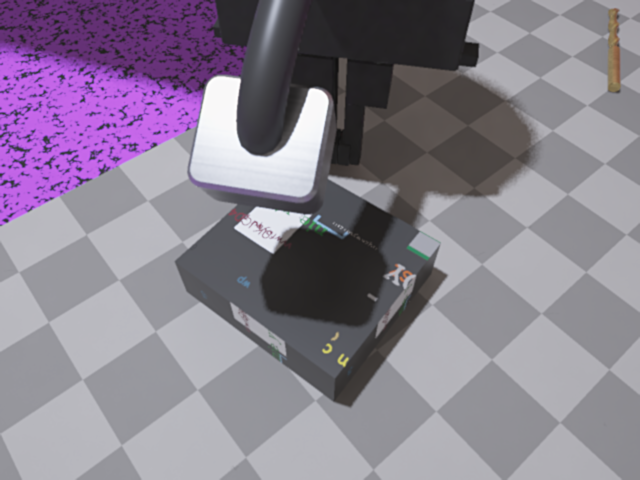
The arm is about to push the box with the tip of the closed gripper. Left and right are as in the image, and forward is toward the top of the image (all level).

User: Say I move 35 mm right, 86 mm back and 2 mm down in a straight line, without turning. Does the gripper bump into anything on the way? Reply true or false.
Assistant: true
